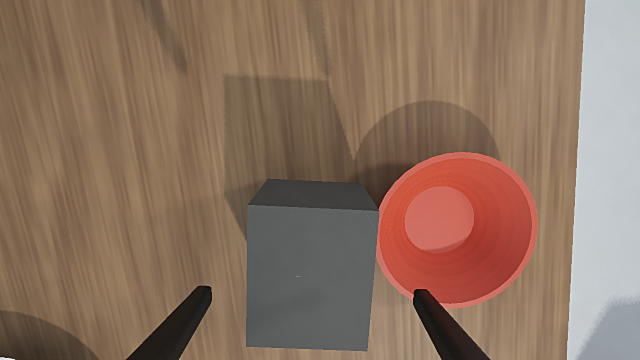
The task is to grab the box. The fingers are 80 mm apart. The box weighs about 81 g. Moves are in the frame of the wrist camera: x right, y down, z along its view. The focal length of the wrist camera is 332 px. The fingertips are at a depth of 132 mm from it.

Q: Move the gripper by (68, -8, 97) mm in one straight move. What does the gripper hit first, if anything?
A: The box

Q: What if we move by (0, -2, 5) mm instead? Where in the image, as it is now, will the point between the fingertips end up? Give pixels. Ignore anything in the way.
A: (313, 285)
